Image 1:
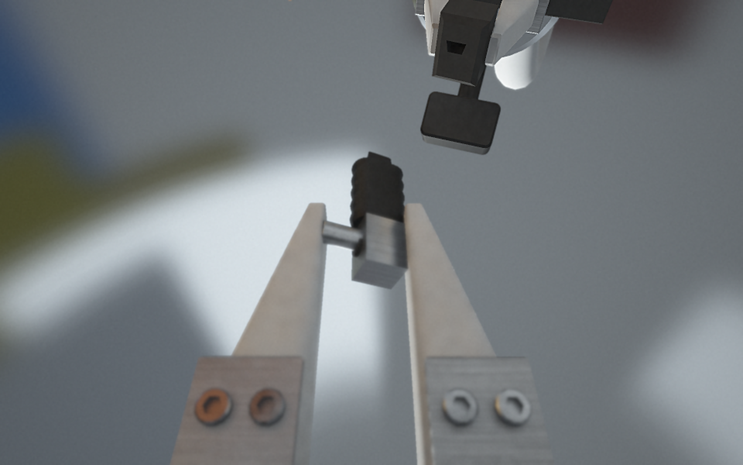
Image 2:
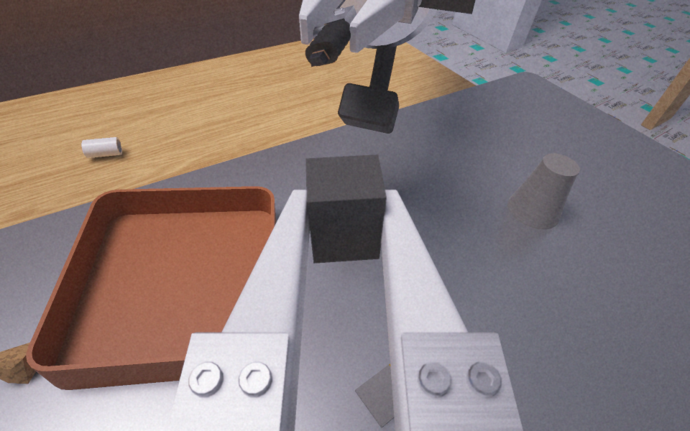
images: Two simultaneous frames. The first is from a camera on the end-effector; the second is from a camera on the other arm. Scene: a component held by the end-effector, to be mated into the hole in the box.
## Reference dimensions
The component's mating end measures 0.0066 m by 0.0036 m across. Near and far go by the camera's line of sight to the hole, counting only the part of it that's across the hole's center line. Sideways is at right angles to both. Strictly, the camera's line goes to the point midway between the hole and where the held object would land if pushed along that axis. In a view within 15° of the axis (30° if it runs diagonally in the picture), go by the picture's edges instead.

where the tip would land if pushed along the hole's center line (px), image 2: (324, 187)
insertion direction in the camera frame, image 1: [0.38, -0.71, 0.59]
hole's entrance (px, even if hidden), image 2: (337, 190)
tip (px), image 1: (377, 158)
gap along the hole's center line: 64.6 mm
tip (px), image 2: (316, 61)
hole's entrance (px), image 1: (455, 47)
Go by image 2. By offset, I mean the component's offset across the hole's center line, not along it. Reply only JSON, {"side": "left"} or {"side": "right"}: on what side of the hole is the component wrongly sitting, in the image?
{"side": "left"}
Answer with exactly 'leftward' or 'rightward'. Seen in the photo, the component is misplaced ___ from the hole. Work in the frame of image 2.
leftward
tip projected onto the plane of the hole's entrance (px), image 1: (445, 49)
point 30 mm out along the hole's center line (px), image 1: (429, 91)
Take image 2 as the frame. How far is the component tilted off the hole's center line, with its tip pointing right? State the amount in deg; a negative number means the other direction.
-23
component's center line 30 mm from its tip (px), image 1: (378, 247)
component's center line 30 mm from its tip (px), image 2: (341, 26)
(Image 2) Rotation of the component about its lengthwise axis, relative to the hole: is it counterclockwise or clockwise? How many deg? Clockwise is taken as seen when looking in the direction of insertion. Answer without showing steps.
clockwise, 22 degrees
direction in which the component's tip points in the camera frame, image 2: [-0.31, 0.73, -0.61]
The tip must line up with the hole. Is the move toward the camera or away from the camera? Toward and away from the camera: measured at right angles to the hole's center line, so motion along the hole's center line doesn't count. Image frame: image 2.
away
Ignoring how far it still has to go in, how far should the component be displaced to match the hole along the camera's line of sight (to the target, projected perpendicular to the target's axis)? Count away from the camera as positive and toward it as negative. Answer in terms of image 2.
+1.4 mm
